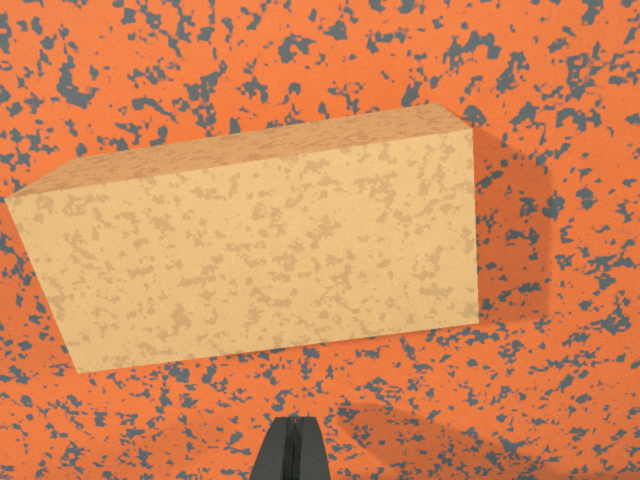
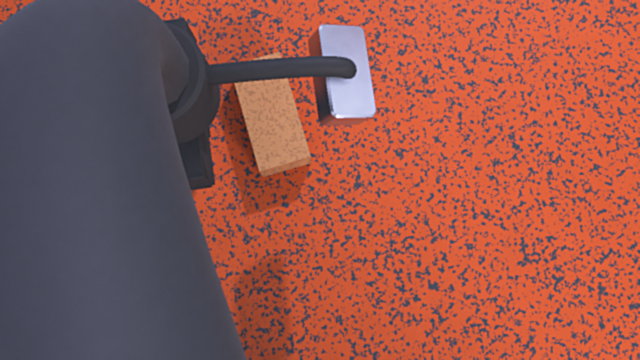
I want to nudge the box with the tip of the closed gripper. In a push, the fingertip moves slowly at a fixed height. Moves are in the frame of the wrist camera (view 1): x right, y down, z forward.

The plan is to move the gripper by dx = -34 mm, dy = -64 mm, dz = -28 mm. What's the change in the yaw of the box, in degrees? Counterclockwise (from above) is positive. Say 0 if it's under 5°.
-39

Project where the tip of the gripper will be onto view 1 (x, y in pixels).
(158, 216)

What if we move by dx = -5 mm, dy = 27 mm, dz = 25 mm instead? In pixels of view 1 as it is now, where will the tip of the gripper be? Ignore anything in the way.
(285, 475)

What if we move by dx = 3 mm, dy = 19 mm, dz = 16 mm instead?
(307, 465)

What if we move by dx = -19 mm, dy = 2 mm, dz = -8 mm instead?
(230, 443)

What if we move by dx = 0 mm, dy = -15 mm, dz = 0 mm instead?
(296, 377)
